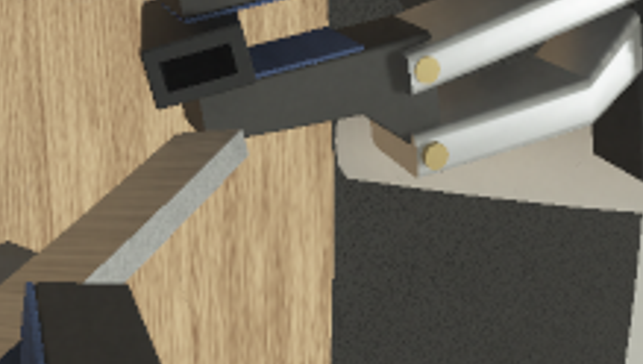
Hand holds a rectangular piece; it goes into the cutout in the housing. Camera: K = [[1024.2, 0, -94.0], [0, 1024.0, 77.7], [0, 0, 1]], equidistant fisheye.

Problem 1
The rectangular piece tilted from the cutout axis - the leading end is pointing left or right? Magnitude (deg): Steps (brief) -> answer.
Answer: Leading end at x=212, y=143
30 mm back along its center line: x=84, y=263
If it were straight, that would be at x=226, y=252
The difference has a component of 144.4 px left
At about 9.73 px/mm, that's 144.4 / 9.73 = 14.8 mm
Its rear end leans asin(14.8 / 30) = 30° that way, so its leading end points right
Answer: Right, 30°
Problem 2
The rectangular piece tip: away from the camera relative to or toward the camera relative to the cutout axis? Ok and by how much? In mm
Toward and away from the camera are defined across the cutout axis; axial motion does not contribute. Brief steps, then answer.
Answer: Leading end at x=212, y=143, cutout at x=198, y=68
Gap along the axis ≈ 25.3 mm
Pushed straight in, it lands at x=203, y=83
Its miss has a component of 15.6 px away from the camera
Scale that way ≈ 6.42 px/mm
Offset = 15.6 / 6.42 = 2.4 mm
Answer: Away, 2.4 mm
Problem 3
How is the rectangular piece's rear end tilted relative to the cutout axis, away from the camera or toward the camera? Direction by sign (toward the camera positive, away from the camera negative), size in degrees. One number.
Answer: -3
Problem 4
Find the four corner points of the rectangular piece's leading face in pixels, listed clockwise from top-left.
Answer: x=176, y=133, x=242, y=128, x=248, y=154, x=183, y=158
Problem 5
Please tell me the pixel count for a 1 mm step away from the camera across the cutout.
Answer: 6.4
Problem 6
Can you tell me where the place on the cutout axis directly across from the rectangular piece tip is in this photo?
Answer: x=206, y=126
